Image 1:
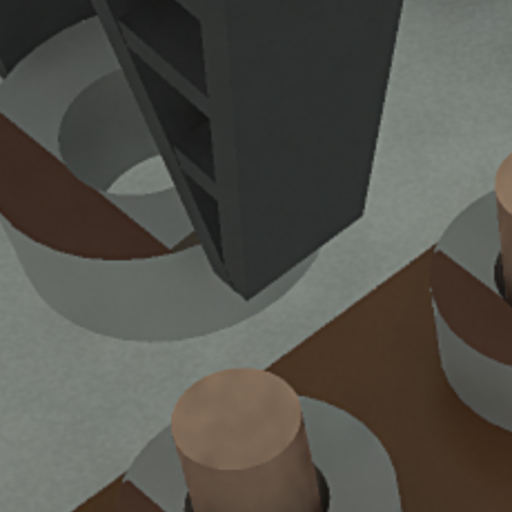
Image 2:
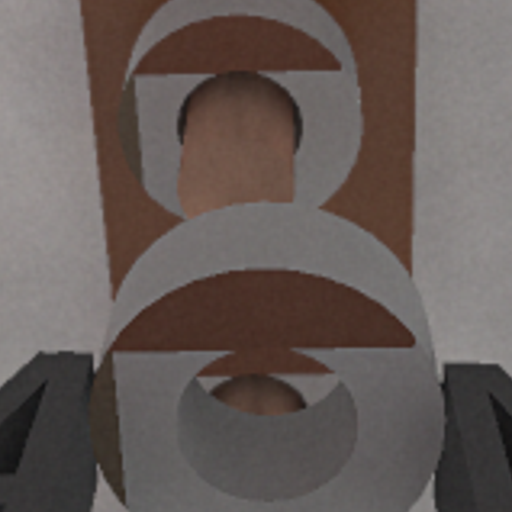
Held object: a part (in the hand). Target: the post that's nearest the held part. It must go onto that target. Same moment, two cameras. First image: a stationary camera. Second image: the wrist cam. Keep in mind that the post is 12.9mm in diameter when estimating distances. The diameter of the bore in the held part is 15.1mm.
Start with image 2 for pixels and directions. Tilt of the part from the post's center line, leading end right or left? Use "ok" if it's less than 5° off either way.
ok
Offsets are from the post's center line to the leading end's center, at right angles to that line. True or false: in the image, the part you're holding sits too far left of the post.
False
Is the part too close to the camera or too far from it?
Too far
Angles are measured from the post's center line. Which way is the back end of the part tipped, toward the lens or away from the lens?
Toward the lens
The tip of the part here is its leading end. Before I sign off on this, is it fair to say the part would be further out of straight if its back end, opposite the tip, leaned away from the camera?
No
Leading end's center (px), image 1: (177, 214)
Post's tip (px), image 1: (236, 418)
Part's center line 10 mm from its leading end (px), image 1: (150, 144)
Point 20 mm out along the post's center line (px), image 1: (204, 287)
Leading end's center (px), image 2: (268, 345)
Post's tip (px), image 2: (235, 189)
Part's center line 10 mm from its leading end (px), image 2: (266, 410)
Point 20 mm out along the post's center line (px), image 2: (229, 295)
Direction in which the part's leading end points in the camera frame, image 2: [0.02, -0.36, 0.93]
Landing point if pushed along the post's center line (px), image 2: (270, 198)
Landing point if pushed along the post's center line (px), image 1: (221, 390)
